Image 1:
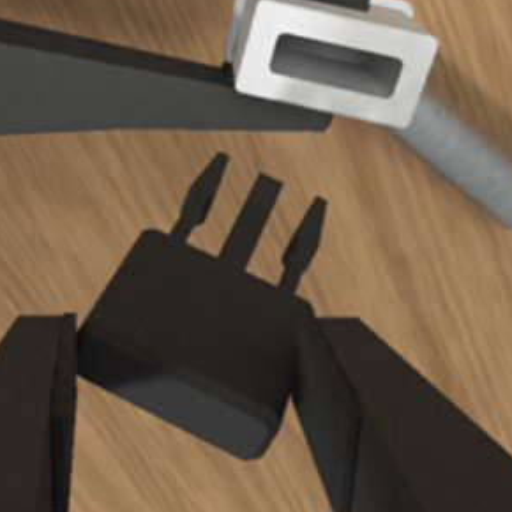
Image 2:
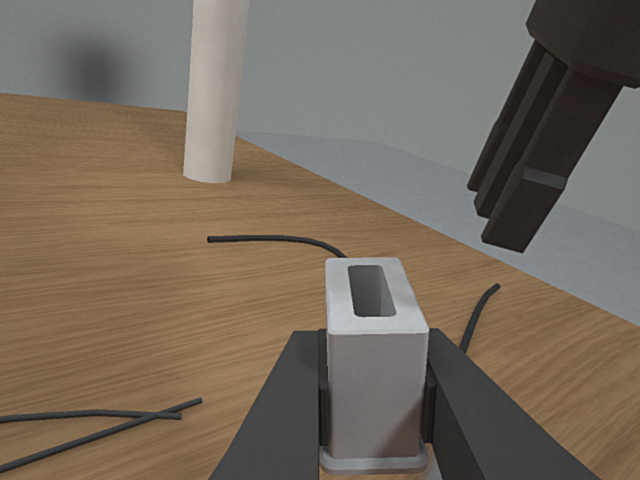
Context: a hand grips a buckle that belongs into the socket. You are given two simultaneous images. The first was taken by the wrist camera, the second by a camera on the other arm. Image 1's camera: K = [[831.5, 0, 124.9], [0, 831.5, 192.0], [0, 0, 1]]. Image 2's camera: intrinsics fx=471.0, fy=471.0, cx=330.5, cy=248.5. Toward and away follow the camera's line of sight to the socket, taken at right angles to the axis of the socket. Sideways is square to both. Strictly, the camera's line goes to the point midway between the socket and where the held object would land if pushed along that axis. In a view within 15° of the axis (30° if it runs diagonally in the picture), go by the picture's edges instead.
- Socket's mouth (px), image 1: [335, 65]
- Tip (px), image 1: [265, 190]
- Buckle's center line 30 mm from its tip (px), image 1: [197, 334]
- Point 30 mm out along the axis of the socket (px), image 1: [374, 131]
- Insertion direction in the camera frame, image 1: [0.09, -0.38, 0.92]
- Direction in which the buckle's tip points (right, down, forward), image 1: [0.37, -0.51, 0.77]
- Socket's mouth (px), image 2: [369, 288]
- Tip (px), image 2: [492, 215]
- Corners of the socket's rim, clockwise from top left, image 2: [346, 265], [381, 264], [398, 316], [354, 317]
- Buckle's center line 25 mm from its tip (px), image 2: [595, 19]
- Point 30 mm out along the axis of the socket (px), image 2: [375, 88]
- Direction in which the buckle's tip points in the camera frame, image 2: [-0.24, 0.79, 0.57]
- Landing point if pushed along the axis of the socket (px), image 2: [480, 307]
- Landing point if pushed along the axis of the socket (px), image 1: [259, 155]
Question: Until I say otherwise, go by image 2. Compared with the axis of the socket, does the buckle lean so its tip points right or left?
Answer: Left
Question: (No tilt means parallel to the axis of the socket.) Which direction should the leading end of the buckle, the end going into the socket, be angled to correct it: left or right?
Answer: right
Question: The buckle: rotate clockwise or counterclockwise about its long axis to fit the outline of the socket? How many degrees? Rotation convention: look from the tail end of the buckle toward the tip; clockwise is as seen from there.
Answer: Counterclockwise, 7°
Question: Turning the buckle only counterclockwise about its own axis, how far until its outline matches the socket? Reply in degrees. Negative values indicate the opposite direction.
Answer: 7
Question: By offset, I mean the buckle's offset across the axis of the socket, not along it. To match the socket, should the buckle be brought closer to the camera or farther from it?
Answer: Farther
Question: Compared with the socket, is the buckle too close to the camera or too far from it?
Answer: Too close
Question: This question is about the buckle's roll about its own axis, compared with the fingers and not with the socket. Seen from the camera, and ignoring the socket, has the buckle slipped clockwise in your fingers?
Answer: Yes
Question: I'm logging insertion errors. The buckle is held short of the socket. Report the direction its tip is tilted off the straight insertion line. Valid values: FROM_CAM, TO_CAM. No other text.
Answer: FROM_CAM
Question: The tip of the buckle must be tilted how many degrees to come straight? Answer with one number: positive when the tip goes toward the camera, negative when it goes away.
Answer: +11°
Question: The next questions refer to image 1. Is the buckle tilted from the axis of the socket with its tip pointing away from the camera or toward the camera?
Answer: Toward
